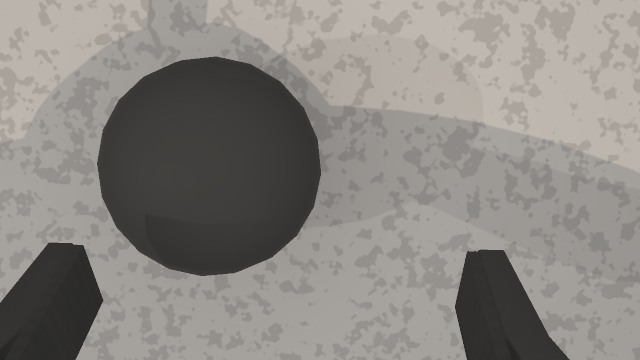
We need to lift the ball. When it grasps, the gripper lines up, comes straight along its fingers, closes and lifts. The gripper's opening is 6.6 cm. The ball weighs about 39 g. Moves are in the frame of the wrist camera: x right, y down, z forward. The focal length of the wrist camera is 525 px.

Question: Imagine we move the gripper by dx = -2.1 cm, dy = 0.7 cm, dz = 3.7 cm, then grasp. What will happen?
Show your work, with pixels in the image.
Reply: Open fingertips: [72, 272] and [334, 277]
Their height above the table: 1.9 cm
Way in: clear.
The fingers overlap it by 0.6 cm from their tips.
They only catch its edge, so the first finger pushes it aside.
Answer: A finger catches its edge, and pushes it aside.

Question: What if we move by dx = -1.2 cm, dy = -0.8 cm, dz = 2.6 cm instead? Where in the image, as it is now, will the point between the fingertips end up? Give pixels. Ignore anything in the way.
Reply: [233, 219]

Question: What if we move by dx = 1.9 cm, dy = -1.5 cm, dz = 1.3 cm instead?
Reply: [375, 190]

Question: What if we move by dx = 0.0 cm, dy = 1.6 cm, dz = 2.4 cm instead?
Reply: [284, 329]

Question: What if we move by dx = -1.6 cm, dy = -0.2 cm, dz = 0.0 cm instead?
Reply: [187, 261]
